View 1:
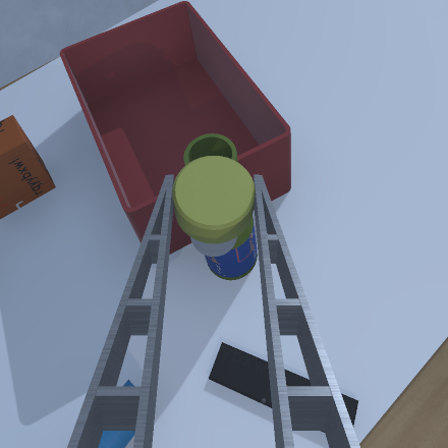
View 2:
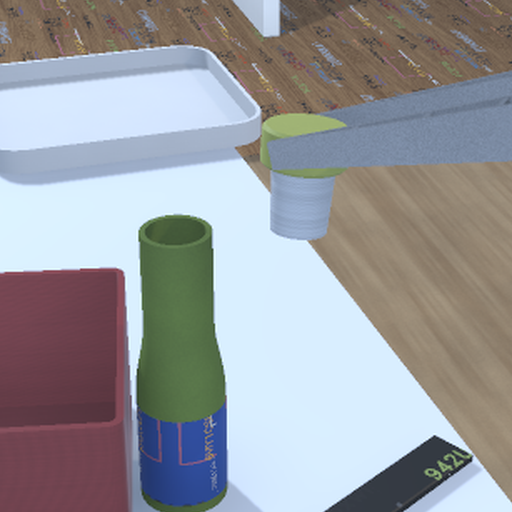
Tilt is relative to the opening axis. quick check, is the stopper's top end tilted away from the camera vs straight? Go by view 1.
no
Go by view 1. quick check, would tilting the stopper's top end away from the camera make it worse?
no
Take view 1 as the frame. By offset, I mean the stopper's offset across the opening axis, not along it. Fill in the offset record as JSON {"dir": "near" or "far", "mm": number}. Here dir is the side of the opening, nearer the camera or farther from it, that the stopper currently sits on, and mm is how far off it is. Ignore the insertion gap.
{"dir": "near", "mm": 39.3}
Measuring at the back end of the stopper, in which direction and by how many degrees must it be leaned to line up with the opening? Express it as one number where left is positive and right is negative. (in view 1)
+6.3°
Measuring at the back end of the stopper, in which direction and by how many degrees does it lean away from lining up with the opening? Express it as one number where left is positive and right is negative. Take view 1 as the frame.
-6.3°
